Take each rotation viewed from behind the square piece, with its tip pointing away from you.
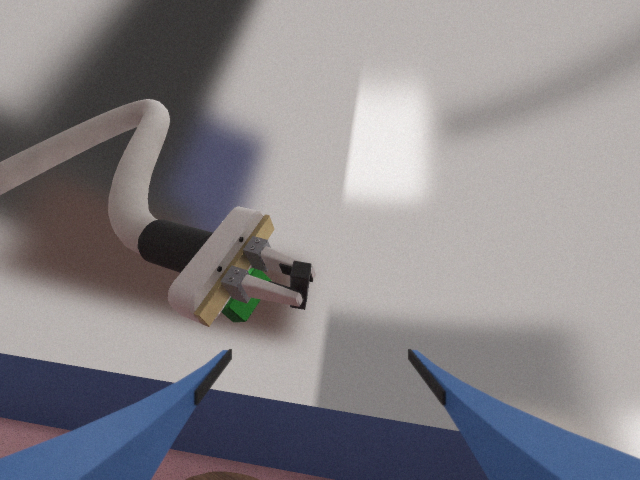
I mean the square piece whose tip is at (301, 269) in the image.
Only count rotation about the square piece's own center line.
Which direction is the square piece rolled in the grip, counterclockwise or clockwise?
clockwise
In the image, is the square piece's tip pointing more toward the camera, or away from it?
toward
